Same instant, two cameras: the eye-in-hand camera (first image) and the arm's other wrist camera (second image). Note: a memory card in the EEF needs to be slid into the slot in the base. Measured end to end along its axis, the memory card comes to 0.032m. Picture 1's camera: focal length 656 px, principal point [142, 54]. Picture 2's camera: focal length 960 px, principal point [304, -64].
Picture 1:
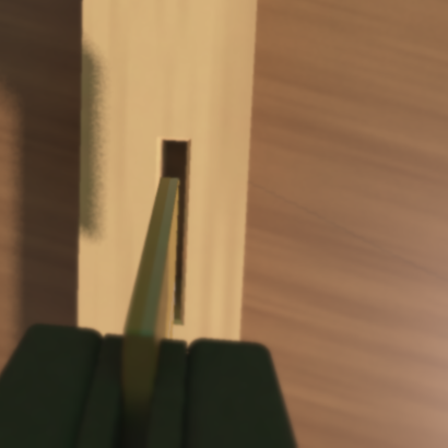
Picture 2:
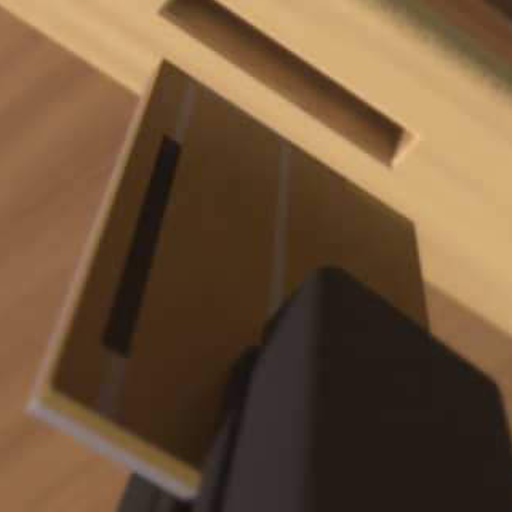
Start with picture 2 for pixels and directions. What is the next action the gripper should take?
It's lined up and straight, so push it straight in.
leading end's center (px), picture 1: [166, 276]
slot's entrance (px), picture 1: [170, 232]
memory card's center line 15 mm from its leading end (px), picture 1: [155, 351]
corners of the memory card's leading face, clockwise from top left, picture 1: [160, 176], [178, 177], [171, 372], [154, 371]
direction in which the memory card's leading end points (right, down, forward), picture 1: [0.10, -0.13, 0.99]
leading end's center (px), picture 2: [284, 150]
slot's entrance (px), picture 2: [292, 76]
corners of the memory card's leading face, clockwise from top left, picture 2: [163, 56], [414, 220], [397, 238], [148, 76]
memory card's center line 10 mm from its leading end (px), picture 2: [279, 229]
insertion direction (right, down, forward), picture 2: [0.02, -0.33, 0.95]
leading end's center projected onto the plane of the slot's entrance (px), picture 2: [289, 76]
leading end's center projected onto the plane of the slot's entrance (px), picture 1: [172, 234]
